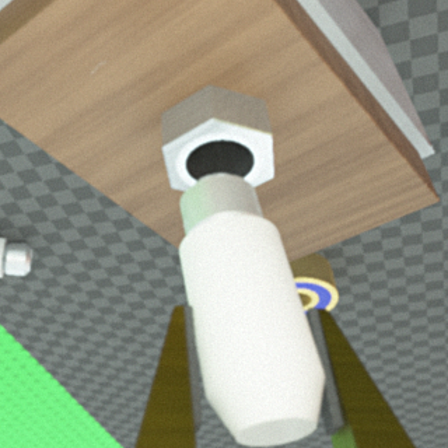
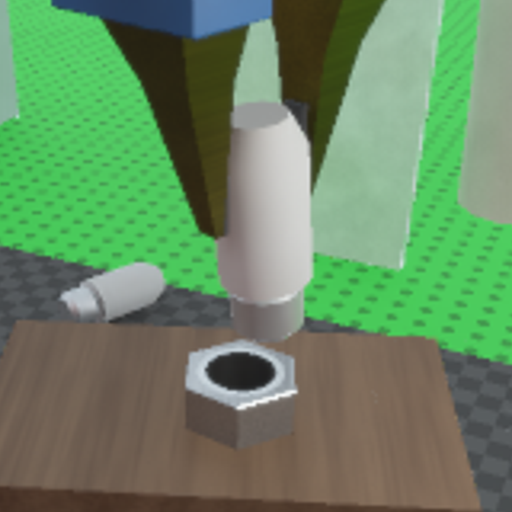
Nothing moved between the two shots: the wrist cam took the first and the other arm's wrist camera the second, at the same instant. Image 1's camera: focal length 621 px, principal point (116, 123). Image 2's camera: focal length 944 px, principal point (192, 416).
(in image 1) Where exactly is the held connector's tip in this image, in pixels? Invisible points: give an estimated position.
(215, 190)
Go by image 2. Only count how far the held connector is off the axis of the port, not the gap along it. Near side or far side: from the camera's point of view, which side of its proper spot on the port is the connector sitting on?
Near side
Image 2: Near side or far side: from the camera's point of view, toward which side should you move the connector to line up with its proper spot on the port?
Far side
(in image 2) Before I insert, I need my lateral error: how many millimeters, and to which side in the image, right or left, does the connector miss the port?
5.8 mm, right
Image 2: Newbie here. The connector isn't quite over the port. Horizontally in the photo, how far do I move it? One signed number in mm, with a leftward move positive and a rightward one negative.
+5.8 mm
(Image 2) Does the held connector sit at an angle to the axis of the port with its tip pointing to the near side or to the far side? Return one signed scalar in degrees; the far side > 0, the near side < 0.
4
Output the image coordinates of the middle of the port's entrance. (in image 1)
(219, 163)
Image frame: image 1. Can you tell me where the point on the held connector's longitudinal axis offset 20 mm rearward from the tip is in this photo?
(235, 271)
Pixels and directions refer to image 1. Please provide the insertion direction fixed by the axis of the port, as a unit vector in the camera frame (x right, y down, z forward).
[0.03, -0.69, 0.72]
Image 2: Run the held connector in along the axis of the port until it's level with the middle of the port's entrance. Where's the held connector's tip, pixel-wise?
(265, 376)
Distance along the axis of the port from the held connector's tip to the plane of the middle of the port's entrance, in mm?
12.9 mm
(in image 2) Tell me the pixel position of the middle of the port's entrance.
(240, 371)
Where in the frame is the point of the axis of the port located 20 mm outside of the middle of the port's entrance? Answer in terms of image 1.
(227, 232)
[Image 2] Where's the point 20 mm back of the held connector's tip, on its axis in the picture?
(263, 250)
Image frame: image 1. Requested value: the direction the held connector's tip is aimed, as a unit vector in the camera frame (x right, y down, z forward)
[-0.09, -0.71, 0.70]
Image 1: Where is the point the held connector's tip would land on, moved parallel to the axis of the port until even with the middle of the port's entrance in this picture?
(210, 147)
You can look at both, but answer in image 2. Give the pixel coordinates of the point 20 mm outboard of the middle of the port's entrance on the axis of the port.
(244, 295)
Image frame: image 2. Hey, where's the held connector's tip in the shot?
(268, 328)
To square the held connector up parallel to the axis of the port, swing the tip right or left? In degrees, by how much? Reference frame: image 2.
Left, 6 deg
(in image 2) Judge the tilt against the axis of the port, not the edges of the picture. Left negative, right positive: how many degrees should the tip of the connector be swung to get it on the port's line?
-6°
